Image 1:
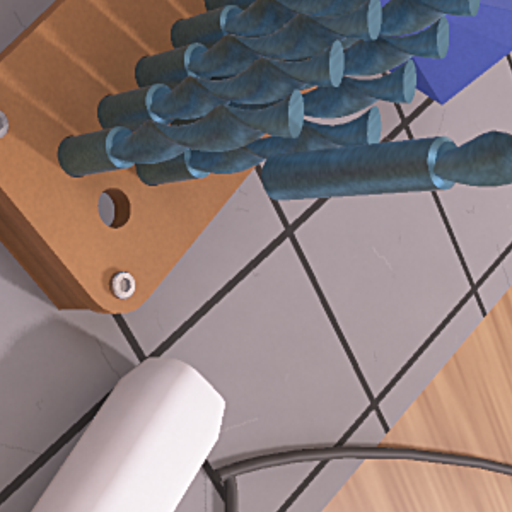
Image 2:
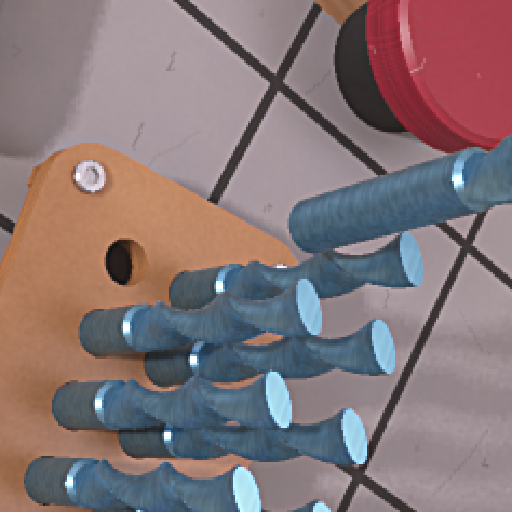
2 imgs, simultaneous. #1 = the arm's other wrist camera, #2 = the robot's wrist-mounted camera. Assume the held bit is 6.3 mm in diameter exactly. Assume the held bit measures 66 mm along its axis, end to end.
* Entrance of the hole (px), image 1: [114, 208]
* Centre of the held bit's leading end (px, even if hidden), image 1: [275, 177]
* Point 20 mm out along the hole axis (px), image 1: [192, 197]
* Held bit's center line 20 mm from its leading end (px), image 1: [385, 168]
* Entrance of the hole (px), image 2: [126, 262]
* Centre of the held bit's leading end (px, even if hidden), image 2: [308, 227]
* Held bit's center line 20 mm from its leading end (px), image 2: [418, 196]
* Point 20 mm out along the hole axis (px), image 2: [199, 246]
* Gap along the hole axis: 40 mm
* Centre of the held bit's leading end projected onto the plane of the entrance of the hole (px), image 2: [142, 262]
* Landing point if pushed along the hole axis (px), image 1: [102, 201]

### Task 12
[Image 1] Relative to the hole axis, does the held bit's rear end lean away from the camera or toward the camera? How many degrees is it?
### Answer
Toward, 1°

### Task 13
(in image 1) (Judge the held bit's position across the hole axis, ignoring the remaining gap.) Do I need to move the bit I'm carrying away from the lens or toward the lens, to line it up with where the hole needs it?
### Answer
I need to move it away from the lens.

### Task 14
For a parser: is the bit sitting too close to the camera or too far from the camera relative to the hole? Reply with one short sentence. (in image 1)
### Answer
It is too close to the camera.
